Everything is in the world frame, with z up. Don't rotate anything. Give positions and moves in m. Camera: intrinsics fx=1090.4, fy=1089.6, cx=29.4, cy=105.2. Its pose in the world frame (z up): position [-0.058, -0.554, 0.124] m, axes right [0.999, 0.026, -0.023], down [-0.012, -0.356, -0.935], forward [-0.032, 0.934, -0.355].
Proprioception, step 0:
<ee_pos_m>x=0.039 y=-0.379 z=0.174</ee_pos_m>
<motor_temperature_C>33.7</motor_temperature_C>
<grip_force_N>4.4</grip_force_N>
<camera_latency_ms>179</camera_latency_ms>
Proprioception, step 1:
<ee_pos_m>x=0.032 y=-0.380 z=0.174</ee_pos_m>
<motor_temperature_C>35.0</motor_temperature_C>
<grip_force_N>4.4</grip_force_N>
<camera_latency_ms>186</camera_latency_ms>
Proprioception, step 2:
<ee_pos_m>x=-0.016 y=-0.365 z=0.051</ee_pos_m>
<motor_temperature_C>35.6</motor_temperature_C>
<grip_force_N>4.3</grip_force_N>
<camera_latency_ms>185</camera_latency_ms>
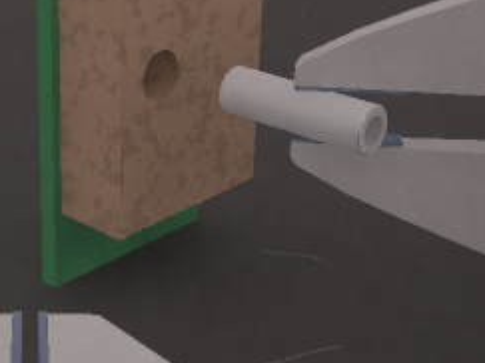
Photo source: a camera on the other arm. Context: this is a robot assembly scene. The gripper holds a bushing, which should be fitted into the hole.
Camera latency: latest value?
185 ms
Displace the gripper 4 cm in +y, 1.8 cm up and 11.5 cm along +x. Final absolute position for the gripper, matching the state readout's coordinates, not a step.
x=0.099 y=-0.325 z=0.069
